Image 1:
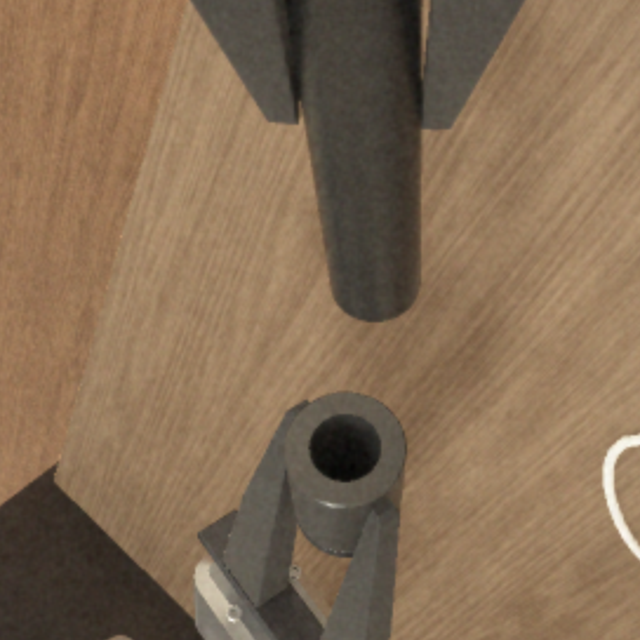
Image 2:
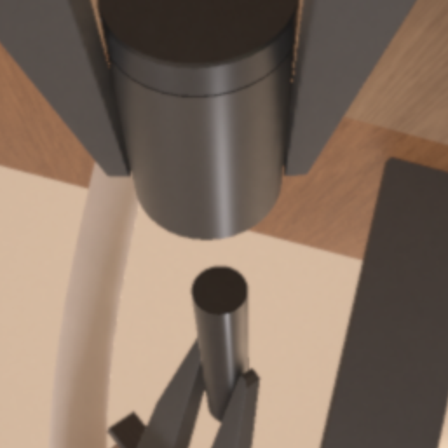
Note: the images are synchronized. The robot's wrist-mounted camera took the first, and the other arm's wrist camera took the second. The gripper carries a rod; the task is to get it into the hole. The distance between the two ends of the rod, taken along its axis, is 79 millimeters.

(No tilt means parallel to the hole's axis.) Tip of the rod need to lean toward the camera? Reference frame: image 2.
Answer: Yes

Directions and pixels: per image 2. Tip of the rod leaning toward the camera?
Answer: No

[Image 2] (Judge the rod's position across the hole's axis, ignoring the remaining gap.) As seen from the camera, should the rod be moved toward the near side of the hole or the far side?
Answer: near

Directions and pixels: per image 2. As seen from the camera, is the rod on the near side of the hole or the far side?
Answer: far

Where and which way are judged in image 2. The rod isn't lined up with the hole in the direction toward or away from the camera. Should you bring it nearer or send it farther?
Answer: Nearer

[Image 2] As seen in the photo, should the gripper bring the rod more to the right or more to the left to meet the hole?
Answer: It should bring it more to the left.
